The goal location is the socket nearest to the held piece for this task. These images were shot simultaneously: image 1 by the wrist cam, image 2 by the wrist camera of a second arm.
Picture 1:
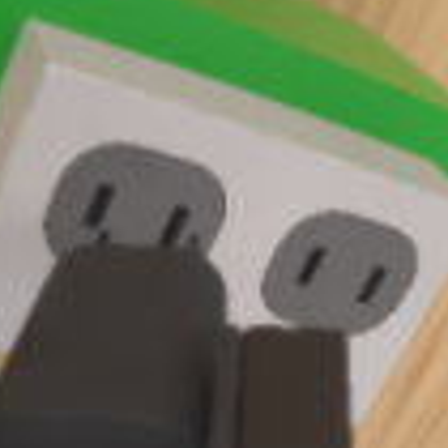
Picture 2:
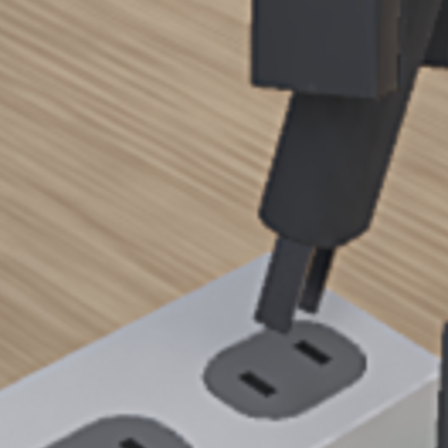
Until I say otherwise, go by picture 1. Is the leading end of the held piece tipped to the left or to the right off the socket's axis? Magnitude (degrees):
14.6° right
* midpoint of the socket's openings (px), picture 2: (285, 368)

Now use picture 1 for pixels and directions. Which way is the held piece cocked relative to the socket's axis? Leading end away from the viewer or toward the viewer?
away

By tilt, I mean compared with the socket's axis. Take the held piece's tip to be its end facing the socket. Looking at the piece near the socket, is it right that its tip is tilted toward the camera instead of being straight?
No

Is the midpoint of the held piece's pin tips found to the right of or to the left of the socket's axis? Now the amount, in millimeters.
0.3 mm left
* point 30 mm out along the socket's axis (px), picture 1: (188, 323)
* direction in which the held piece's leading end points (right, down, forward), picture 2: [-0.31, 0.86, 0.41]
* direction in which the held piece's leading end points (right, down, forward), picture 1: [0.01, -0.50, 0.87]
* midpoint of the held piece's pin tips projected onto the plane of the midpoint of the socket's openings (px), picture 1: (134, 217)
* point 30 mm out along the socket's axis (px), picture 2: (283, 222)
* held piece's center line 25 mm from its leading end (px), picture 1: (128, 324)
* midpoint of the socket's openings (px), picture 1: (136, 217)
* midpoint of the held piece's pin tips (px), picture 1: (150, 251)
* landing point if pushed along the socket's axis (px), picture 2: (286, 366)
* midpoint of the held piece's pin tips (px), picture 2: (285, 318)

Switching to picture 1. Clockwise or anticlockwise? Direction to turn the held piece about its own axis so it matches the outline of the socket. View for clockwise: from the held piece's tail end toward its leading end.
clockwise
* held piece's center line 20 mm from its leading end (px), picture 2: (318, 208)
